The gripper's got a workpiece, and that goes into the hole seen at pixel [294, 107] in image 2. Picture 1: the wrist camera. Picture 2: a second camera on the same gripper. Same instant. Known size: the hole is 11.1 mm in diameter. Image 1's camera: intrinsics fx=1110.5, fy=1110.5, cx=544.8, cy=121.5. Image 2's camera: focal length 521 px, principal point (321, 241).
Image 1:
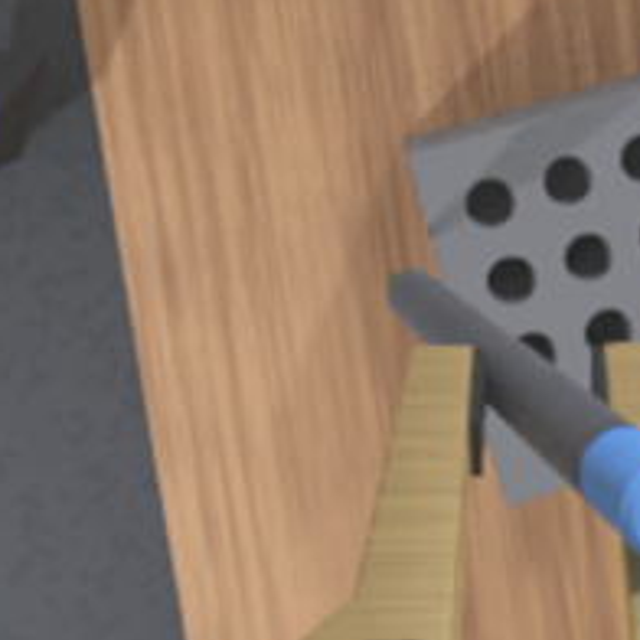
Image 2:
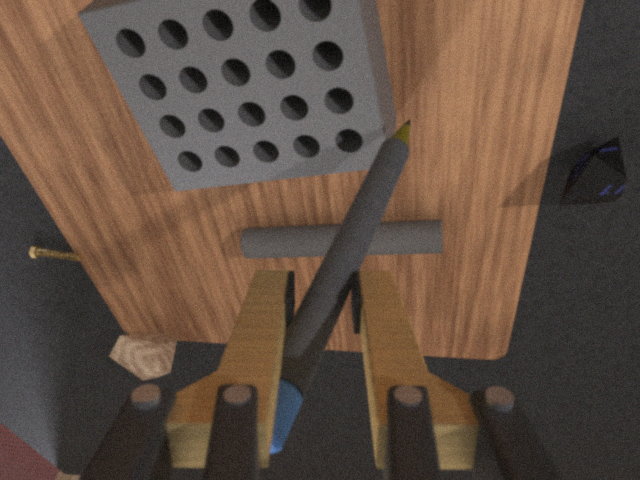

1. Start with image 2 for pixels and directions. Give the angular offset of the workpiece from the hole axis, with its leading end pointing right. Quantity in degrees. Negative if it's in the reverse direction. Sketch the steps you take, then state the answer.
Leading end at (409, 120)
50 mm back along its center line: (370, 203)
If it were straight, that would be at (403, 209)
The difference has a component of 33.5 px left
At about 3.31 px/mm, that's 33.5 / 3.31 = 10.1 mm
Its rear end leans asin(10.1 / 50) = 12° that way, so its leading end points right
=> 12
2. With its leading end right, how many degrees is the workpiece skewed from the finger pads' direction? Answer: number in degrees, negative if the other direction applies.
20
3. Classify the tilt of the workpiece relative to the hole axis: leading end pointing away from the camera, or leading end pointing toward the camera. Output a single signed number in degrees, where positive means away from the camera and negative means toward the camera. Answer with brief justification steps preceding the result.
If it were straight, the workpiece would be seen about 31° from end-on
It's seen about 33° from end-on
Its rear end leans 33 - 31 = 2° away from the camera, so its leading end points toward the camera
=> -2
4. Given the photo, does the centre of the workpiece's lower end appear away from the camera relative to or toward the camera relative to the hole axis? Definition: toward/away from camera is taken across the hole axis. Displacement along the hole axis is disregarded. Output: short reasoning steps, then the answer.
Image 2: leading end at (409, 120), hole at (294, 107)
Image 1: leading end at (388, 274), hole at (588, 257)
Let g be the gap along the axis, d the offset away from image 2's camera, and s the offset to the right in image 2
s ≈ 43.2 mm
In image 2 it looks -11.0 mm out along the axis: 0.54 g + 0.83 d - 0.16 s = -11.0
In image 1 it looks -27.8 mm out along the axis: 0.27 g - 0.58 d - 0.77 s = -27.8
Solving: g = 4.0 mm, d = -7.5 mm
=> Toward
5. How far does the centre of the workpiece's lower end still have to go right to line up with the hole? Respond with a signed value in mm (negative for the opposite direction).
-43.2
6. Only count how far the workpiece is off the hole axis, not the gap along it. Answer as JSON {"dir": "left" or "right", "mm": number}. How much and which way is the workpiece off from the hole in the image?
{"dir": "right", "mm": 43.2}
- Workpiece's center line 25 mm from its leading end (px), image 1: (417, 299)
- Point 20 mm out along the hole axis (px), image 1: (607, 275)
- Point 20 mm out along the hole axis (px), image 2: (283, 136)
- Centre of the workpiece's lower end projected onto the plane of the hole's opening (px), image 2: (409, 115)
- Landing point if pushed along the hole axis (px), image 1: (388, 270)
